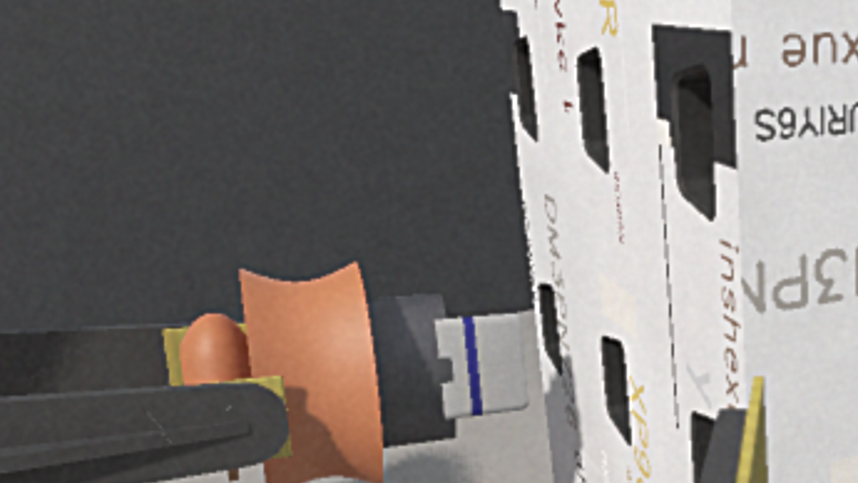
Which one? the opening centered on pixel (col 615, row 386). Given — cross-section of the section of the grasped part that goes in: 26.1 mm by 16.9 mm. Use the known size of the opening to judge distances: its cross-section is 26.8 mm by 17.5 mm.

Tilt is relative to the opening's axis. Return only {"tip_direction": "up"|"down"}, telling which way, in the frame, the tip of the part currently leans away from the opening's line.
{"tip_direction": "down"}

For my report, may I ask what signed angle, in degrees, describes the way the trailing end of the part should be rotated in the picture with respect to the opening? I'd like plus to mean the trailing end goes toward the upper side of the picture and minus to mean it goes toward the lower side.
-4°

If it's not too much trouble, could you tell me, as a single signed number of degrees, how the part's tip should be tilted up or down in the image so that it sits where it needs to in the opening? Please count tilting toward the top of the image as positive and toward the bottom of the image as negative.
+4°

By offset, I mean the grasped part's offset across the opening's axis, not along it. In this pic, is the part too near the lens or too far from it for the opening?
Too far

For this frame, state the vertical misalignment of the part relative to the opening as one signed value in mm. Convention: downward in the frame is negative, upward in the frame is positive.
+11.6 mm

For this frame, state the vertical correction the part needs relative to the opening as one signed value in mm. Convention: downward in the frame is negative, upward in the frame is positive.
-11.6 mm

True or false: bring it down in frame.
True
